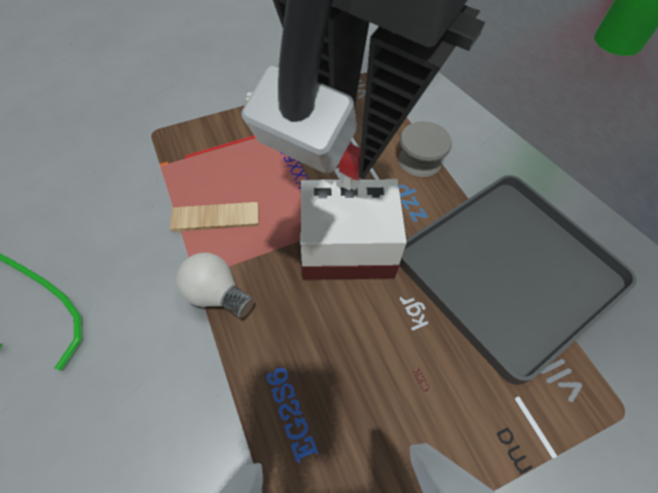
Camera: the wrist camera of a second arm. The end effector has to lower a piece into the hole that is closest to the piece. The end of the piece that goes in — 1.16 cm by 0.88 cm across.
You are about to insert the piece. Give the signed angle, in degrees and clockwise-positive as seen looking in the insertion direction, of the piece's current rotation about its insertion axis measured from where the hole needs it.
+33°
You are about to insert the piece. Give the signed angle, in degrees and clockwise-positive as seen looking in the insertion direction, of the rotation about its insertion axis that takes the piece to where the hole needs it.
-33°
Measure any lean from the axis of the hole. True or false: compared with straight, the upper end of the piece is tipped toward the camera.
True
